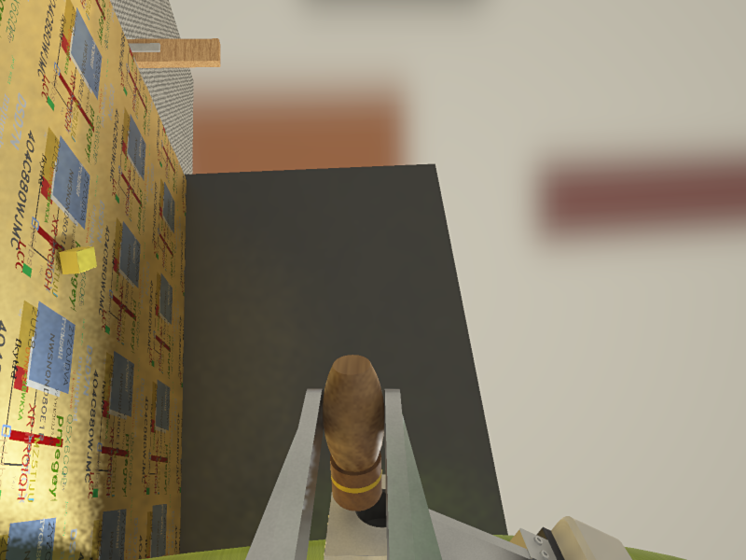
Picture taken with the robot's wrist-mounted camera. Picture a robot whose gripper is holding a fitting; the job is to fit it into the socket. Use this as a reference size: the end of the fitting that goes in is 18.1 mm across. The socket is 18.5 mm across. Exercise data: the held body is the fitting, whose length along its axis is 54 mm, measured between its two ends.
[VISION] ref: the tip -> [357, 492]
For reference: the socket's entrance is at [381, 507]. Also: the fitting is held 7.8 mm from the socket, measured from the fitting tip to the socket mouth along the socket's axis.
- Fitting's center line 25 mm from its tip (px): [354, 436]
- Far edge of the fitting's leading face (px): [357, 475]
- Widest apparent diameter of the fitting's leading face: 47 px
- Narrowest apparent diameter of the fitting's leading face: 36 px
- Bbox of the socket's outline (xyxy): [357, 490, 406, 525]
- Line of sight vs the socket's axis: 49°
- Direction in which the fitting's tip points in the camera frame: [0.02, 0.93, 0.37]
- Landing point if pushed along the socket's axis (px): [357, 510]
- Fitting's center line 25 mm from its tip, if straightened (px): [356, 432]
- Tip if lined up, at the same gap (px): [382, 489]
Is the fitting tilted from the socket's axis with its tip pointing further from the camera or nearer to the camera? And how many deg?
Further, 5°
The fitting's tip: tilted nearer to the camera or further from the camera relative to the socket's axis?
Further
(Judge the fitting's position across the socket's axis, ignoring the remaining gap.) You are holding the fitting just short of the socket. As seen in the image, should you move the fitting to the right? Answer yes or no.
Yes
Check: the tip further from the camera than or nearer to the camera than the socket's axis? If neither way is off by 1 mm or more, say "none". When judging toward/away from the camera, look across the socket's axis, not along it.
Nearer
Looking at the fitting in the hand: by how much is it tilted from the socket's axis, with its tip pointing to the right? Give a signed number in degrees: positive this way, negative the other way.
1
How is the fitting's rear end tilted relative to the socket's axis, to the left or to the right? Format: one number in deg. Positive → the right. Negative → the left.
-1
